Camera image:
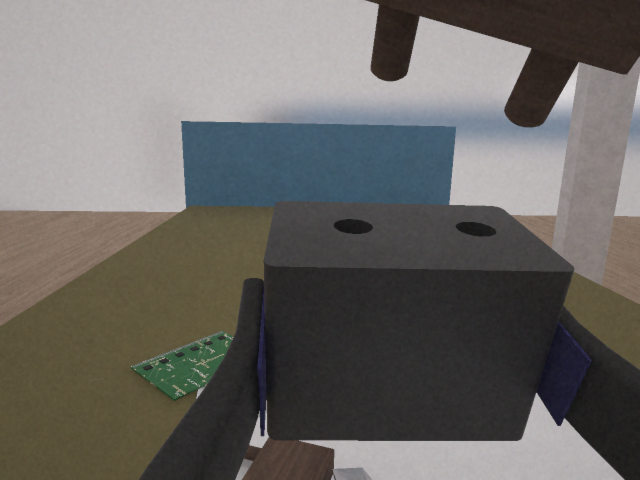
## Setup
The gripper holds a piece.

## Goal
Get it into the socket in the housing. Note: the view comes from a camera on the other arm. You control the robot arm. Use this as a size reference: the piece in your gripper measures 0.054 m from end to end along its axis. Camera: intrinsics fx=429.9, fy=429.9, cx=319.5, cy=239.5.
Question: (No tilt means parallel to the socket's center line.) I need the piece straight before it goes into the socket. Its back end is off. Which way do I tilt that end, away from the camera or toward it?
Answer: Away from the camera.
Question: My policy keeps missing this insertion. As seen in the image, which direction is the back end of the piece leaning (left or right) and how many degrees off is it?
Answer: Right, 8 degrees
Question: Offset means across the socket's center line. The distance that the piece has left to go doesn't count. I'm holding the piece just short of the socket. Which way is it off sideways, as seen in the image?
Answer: Right.
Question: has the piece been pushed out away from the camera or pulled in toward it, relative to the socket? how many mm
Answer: pushed out away from the camera, 1.3 mm
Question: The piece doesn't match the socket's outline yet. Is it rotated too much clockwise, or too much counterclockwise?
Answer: It's rotated too much clockwise.
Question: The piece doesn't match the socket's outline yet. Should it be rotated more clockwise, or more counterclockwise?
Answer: It should be rotated more counterclockwise.
